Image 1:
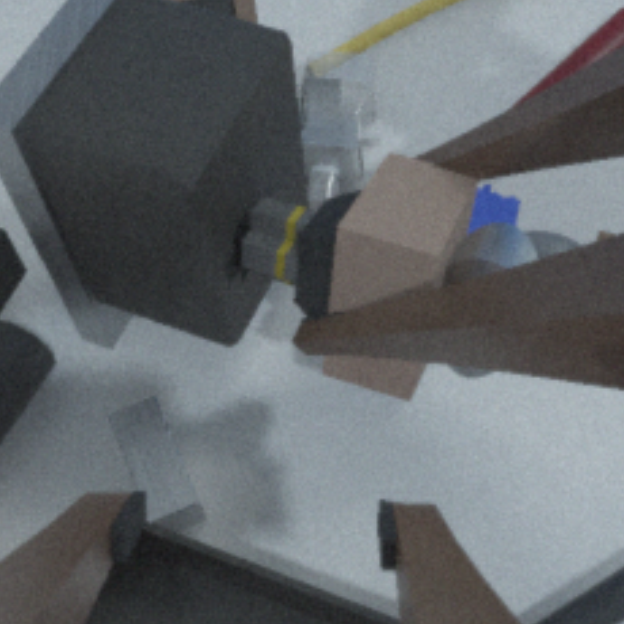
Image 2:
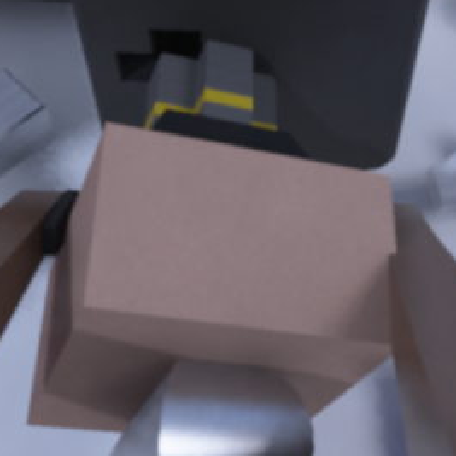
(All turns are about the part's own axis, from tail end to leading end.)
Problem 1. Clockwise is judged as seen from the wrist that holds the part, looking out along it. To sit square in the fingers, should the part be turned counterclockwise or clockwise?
Counterclockwise
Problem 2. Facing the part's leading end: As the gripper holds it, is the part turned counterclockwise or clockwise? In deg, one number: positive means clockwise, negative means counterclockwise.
-19
